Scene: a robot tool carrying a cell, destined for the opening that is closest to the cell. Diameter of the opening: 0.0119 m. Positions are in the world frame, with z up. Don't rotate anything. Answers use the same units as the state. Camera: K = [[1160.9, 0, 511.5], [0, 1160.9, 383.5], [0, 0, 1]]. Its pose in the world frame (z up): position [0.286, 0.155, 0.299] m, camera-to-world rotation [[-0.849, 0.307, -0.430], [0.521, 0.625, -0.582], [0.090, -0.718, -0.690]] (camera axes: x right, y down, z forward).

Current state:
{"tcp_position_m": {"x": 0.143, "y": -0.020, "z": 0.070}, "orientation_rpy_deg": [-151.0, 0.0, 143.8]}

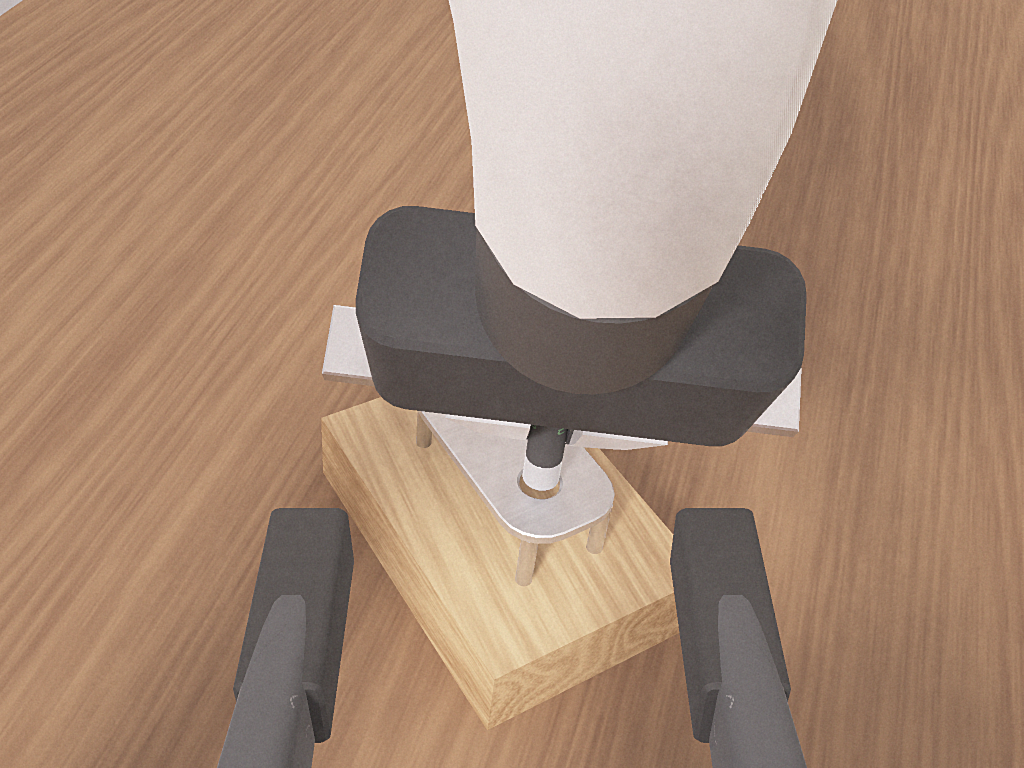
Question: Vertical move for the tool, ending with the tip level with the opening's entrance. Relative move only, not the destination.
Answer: {"x": 0.000, "y": 0.000, "z": -0.002}
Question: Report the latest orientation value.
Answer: [-151.0, 0.0, 143.8]
